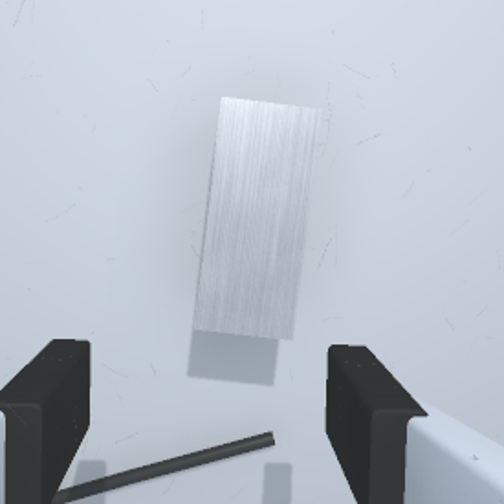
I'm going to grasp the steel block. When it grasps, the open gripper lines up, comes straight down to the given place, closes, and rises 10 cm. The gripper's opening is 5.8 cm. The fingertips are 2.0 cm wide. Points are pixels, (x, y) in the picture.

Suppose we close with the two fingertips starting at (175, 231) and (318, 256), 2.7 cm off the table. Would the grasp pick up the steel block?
Yes
